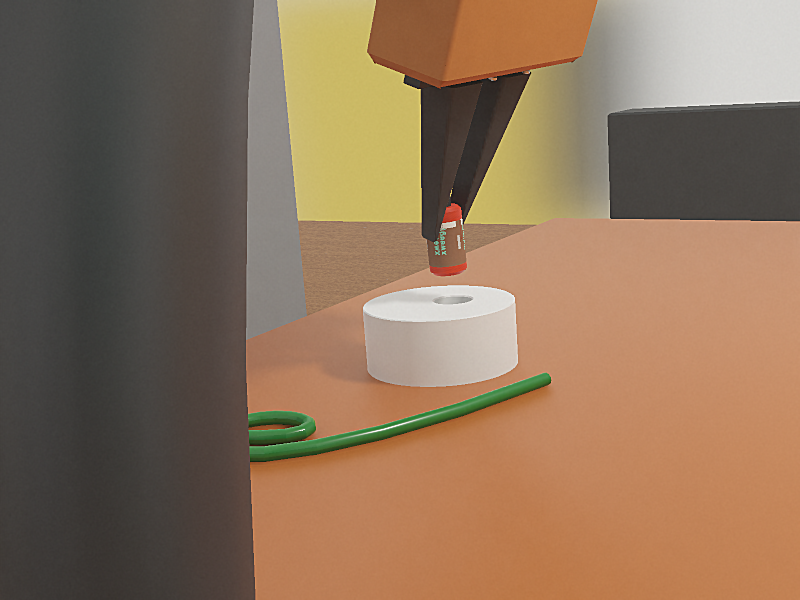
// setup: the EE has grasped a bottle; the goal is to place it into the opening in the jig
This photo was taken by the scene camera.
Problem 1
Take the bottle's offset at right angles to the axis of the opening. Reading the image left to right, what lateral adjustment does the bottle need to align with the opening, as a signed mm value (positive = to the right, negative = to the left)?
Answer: +1.3 mm
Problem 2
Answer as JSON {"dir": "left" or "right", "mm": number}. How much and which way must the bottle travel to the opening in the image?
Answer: {"dir": "right", "mm": 1.3}
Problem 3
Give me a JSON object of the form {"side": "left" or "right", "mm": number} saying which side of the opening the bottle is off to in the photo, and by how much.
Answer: {"side": "left", "mm": 1.3}
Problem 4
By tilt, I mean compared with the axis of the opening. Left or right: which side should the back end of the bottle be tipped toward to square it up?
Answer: Right
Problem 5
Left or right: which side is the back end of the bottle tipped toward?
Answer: Left
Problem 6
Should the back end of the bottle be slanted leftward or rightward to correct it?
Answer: It should be slanted rightward.
